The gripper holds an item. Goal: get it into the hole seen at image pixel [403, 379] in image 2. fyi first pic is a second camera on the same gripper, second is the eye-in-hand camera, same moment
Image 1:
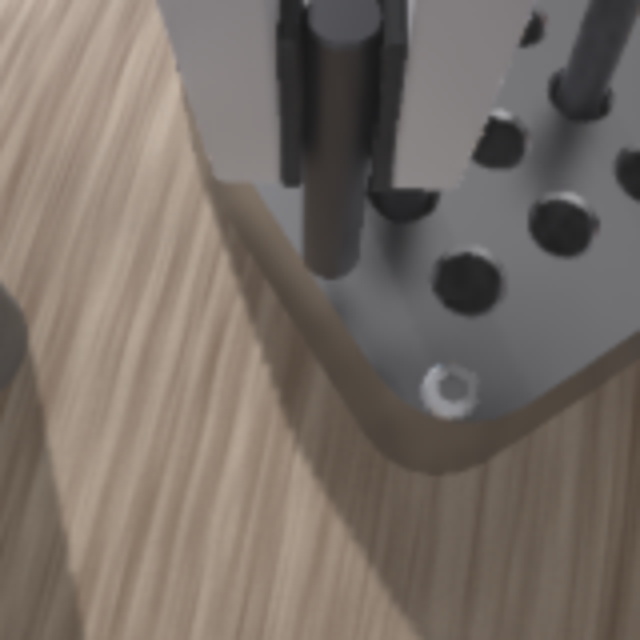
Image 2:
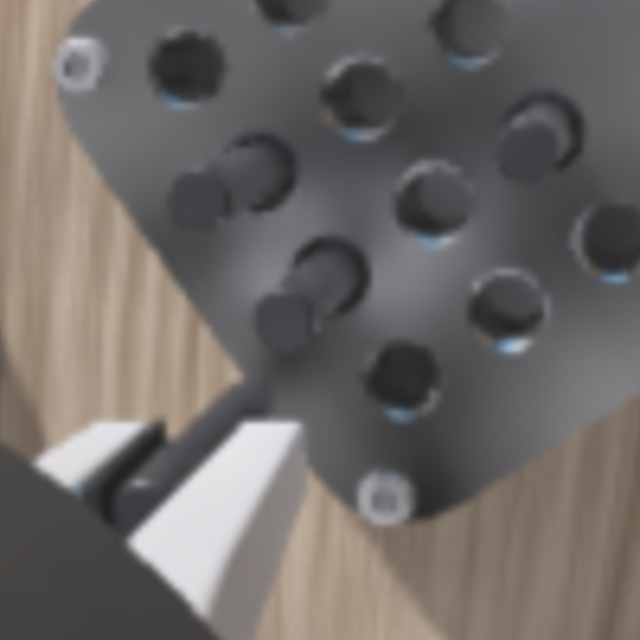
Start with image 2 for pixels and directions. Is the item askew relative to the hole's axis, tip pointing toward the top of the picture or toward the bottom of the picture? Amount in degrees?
1° down
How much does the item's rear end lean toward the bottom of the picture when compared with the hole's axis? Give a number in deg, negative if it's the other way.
-1
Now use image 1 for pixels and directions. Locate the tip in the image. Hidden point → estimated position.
x=330, y=255
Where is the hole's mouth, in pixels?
x=469, y=280
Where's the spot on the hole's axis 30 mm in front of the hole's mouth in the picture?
x=518, y=137
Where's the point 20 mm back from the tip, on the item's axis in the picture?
x=336, y=151
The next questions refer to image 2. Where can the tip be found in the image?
x=246, y=407
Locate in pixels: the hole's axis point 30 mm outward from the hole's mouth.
x=355, y=458
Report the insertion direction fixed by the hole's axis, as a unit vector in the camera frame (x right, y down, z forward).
[0.00, -0.34, 0.94]
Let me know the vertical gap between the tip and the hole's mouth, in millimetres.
7.6
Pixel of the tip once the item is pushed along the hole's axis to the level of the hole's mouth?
x=263, y=389
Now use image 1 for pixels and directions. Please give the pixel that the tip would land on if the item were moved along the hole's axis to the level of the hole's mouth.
x=329, y=284
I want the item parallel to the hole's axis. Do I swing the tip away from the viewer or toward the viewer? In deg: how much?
1° away
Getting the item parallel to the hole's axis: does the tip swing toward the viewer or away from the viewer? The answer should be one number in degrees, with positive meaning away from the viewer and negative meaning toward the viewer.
1
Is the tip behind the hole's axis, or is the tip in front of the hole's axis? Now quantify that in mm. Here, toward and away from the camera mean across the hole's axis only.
3.7 mm in front
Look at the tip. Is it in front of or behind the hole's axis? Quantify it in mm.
3.7 mm in front
